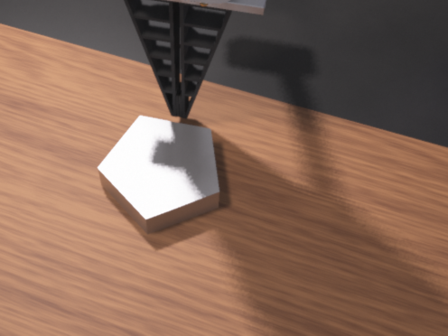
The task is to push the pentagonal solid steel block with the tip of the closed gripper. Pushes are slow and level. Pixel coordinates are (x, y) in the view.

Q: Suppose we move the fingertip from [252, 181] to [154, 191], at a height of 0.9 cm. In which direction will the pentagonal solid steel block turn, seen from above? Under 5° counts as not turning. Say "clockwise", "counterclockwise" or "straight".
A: clockwise
